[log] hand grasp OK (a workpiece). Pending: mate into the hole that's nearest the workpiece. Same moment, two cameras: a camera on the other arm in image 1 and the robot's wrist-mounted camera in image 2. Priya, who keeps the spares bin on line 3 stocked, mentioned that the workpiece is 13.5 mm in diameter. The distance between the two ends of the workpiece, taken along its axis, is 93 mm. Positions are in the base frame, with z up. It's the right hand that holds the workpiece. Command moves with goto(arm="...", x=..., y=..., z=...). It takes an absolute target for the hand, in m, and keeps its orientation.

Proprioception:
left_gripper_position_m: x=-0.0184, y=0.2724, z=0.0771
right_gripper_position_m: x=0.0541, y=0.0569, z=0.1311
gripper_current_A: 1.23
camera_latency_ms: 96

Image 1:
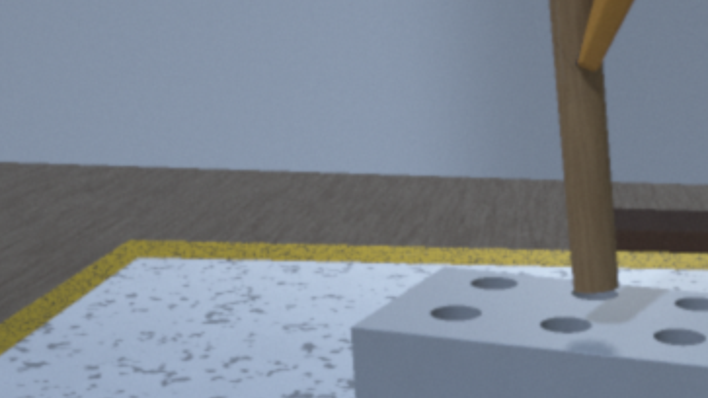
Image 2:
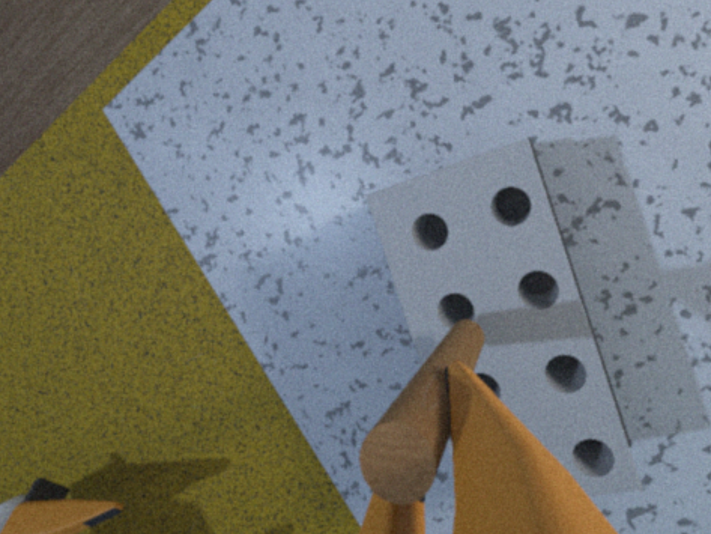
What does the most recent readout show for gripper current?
1.23 A
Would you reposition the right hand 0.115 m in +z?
goto(arm="right", x=0.0541, y=0.0569, z=0.2461)
